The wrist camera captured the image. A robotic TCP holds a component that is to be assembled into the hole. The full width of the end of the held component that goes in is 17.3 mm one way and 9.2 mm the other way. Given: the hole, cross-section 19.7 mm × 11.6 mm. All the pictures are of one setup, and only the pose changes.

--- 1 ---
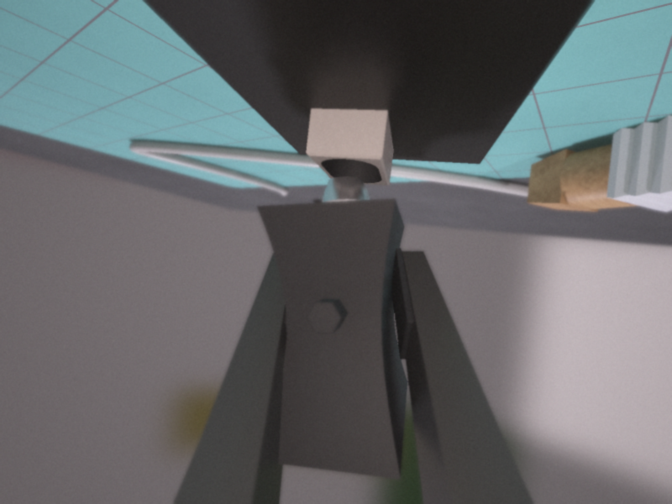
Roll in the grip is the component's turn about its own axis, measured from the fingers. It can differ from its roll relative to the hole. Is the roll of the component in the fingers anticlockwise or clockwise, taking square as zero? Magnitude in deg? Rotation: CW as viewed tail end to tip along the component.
anticlockwise, 11°
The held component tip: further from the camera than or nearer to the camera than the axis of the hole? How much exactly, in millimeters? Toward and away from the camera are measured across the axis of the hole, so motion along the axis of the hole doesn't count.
further, 2 mm
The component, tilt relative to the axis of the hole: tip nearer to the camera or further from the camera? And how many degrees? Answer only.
further, 1°
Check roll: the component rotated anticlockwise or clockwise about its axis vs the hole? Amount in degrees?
anticlockwise, 1°
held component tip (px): [347, 184]

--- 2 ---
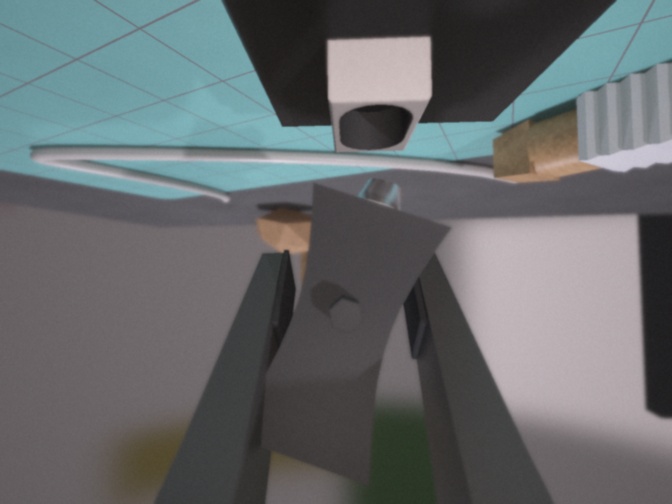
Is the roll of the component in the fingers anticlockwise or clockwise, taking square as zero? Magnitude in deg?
0°
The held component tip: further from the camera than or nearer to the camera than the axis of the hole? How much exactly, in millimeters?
further, 17 mm
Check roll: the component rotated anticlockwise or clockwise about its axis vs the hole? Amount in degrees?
0°
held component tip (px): [383, 187]

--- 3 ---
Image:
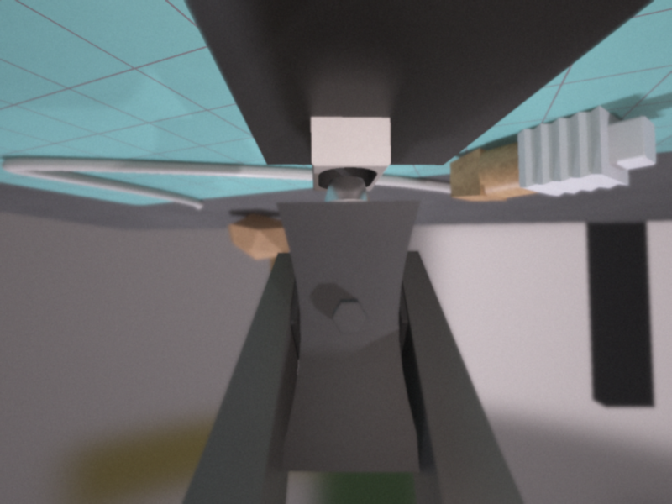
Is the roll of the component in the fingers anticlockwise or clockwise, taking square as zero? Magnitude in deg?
0°
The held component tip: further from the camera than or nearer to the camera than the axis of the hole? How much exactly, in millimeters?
further, 3 mm
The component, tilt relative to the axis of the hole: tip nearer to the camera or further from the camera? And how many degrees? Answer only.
0°
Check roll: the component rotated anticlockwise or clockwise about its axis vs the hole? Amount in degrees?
anticlockwise, 5°
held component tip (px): [346, 184]

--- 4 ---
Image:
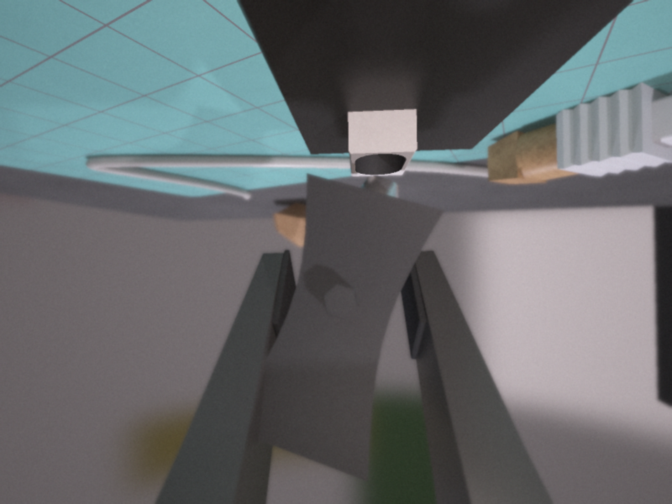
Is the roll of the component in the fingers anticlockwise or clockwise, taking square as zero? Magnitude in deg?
anticlockwise, 3°
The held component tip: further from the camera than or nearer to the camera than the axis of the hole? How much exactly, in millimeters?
nearer, 7 mm
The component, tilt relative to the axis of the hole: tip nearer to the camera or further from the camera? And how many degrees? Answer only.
further, 8°
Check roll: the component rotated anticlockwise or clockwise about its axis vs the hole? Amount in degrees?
anticlockwise, 2°
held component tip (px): [381, 187]

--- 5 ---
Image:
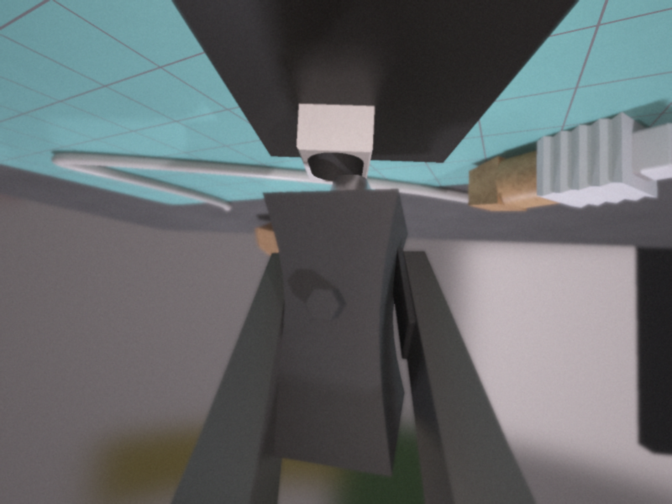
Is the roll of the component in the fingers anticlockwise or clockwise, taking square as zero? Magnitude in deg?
anticlockwise, 12°
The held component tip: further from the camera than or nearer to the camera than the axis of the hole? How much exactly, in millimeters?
further, 2 mm
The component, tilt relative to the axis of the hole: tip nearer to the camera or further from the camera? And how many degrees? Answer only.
further, 2°
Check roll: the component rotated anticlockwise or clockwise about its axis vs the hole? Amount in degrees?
anticlockwise, 12°
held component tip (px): [353, 184]

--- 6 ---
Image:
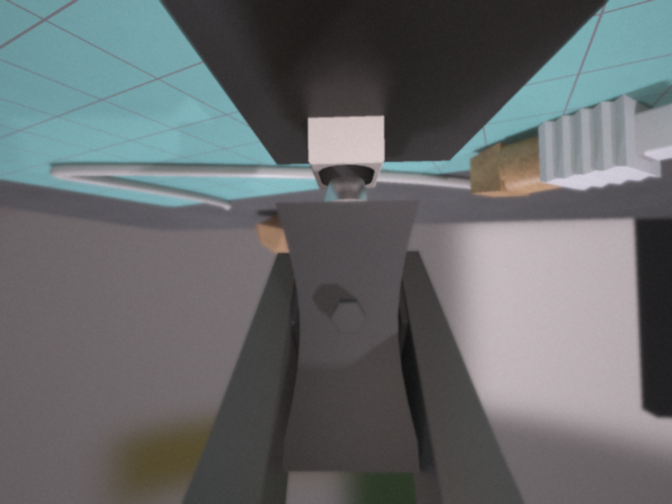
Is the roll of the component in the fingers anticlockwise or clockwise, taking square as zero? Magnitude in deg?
0°
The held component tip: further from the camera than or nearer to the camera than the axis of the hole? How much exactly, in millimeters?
0 mm
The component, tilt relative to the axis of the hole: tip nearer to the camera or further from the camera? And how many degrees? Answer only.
0°
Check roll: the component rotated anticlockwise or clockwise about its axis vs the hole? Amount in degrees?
0°
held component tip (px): [346, 184]
